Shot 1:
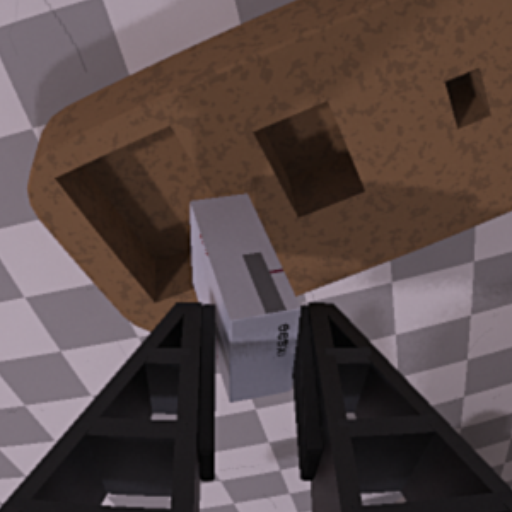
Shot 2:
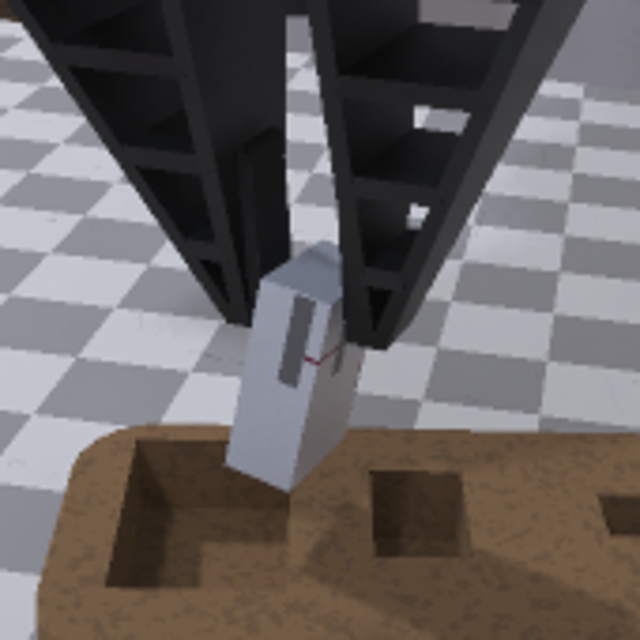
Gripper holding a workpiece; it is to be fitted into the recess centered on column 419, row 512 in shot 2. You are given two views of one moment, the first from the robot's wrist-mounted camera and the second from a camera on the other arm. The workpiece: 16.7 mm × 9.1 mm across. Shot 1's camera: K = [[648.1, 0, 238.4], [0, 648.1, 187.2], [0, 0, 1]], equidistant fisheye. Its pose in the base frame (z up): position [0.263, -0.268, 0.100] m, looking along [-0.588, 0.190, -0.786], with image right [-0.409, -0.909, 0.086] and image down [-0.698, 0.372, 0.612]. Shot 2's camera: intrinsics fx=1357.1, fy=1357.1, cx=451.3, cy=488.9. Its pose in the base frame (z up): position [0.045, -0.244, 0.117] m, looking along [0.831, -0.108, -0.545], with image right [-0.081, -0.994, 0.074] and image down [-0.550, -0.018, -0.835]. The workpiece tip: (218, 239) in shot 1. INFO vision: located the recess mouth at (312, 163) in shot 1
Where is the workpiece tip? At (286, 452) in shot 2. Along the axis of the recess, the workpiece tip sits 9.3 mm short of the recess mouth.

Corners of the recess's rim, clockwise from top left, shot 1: (252, 132), (327, 100), (365, 191), (298, 218)
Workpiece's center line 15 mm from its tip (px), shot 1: (242, 301)
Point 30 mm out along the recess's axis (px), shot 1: (350, 294)
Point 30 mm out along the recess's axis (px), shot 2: (434, 312)
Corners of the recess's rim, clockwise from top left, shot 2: (369, 470), (460, 472), (474, 557), (374, 556)
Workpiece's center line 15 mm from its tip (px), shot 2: (308, 352)
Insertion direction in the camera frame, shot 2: [-0.07, 0.83, 0.55]
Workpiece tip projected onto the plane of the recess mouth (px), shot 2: (285, 510)
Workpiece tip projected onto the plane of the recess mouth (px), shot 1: (215, 203)

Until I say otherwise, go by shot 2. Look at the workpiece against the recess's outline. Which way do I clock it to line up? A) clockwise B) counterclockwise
B

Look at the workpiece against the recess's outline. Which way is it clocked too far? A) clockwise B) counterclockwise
A

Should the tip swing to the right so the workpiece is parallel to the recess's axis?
Yes

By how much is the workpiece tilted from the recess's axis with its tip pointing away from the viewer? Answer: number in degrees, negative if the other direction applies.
0

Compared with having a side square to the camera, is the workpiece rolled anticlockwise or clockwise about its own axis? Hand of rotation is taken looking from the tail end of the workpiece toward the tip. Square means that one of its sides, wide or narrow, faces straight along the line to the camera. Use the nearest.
Clockwise

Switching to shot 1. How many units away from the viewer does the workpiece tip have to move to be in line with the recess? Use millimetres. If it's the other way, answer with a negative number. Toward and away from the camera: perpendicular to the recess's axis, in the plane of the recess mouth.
-5

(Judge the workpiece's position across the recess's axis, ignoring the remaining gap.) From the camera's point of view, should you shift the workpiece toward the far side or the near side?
The near side
